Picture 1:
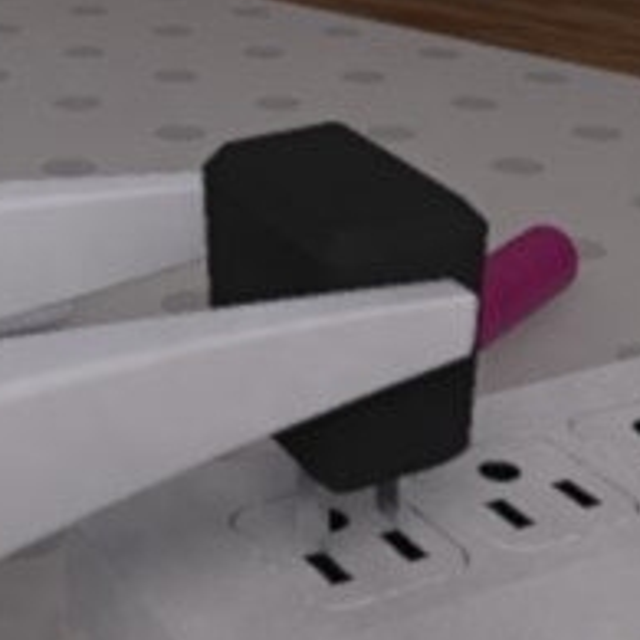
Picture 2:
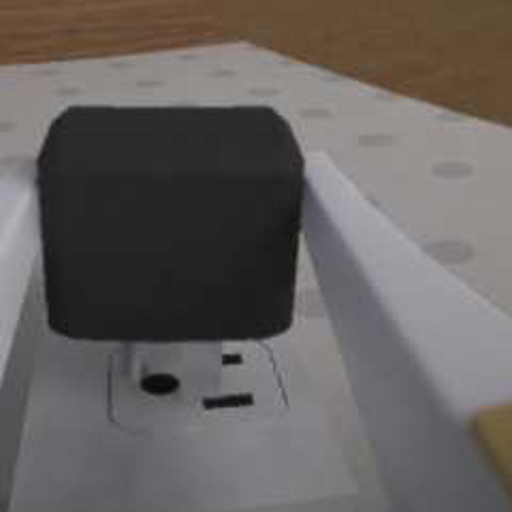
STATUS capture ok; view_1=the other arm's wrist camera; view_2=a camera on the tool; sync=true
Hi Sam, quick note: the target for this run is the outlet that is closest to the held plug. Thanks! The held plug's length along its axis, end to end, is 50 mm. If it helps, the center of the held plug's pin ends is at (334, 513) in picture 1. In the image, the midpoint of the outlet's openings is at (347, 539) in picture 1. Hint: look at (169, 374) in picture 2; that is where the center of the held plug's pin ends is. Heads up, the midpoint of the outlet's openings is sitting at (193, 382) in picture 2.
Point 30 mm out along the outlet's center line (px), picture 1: (360, 344)
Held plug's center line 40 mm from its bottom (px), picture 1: (337, 249)
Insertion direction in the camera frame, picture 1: [-0.02, 0.79, 0.61]
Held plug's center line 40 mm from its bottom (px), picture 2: (170, 184)
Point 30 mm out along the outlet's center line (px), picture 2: (192, 243)
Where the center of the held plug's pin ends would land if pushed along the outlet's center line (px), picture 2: (169, 382)
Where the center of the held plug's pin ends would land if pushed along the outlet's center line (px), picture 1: (334, 524)

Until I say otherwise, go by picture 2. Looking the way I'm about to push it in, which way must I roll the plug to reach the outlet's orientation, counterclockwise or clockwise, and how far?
Counterclockwise, 3°.

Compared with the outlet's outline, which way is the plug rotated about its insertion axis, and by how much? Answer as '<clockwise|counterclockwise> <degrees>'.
clockwise 3

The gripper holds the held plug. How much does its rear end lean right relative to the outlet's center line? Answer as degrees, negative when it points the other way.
1

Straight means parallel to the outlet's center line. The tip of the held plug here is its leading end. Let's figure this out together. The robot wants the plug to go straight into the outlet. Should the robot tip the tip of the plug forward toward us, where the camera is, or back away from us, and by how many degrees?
Forward toward us, 4 degrees.

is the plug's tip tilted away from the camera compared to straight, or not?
yes

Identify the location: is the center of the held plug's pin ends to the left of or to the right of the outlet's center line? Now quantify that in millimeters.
Left, 4.2 mm

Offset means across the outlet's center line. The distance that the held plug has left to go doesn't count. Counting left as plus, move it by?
-4.2 mm
